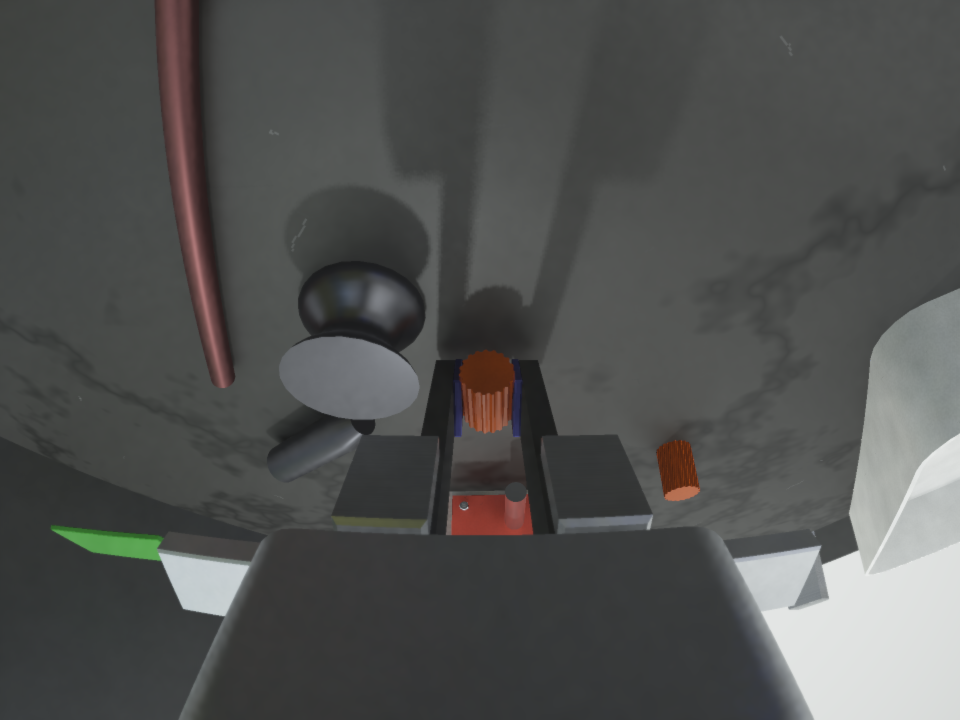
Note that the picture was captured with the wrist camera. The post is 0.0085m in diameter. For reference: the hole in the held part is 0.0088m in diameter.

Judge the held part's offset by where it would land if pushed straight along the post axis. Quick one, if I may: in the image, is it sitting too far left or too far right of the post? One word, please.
left

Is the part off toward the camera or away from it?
away
